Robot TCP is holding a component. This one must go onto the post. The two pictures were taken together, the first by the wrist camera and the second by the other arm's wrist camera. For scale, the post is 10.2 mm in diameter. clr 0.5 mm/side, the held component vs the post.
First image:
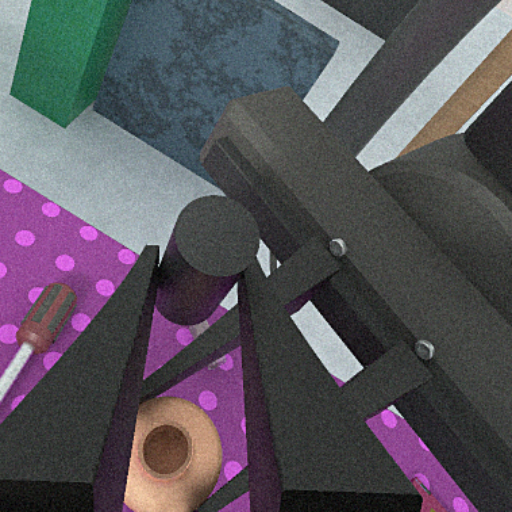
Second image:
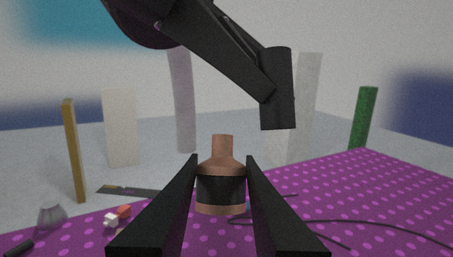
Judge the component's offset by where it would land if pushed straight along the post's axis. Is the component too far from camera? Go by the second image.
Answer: No

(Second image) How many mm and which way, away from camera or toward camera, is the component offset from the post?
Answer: 17 mm toward the camera.

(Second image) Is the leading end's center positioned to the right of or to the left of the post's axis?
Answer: right

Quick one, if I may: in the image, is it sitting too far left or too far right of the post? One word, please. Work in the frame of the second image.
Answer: right

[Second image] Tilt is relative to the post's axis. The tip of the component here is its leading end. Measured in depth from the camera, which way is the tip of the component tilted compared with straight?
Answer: Away from the camera

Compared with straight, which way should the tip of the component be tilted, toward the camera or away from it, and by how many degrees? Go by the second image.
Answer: Toward the camera, 7°

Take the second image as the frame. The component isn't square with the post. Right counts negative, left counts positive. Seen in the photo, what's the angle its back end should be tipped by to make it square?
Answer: -5°

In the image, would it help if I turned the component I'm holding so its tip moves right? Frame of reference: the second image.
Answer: No
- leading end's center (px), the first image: (185, 292)
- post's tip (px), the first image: (165, 449)
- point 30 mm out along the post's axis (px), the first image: (165, 430)
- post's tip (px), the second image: (222, 135)
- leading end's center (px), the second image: (278, 129)
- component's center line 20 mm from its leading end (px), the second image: (274, 79)
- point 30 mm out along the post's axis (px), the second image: (224, 74)
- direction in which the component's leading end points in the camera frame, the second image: [0.06, 1.00, -0.01]
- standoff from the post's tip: 0.001 m
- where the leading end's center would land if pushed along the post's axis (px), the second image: (278, 132)
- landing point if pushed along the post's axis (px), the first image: (185, 293)

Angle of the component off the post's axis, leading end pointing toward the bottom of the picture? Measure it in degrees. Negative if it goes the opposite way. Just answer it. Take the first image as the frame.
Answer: -1

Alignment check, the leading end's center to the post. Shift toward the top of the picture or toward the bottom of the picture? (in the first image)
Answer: down
